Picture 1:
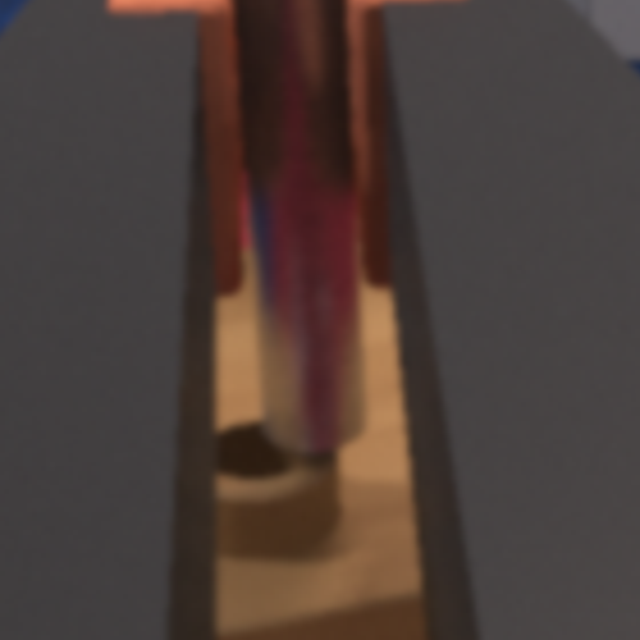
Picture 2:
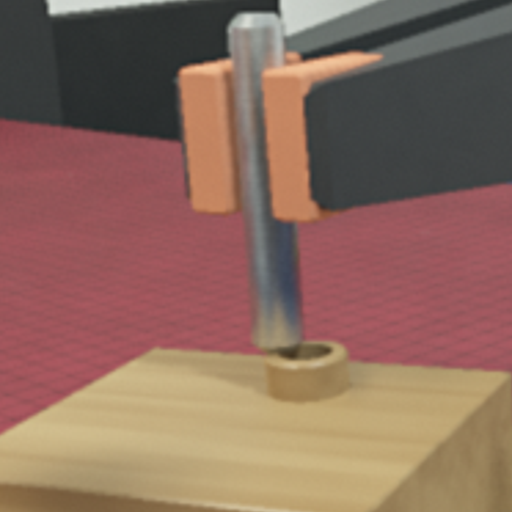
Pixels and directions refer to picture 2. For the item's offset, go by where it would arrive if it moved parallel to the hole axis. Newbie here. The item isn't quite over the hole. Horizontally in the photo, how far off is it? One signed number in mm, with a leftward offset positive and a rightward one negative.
+3.5 mm
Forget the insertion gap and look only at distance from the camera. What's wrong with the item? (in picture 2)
Too far from the camera.
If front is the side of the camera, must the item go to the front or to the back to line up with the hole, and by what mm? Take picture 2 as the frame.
To the front, 2.1 mm.
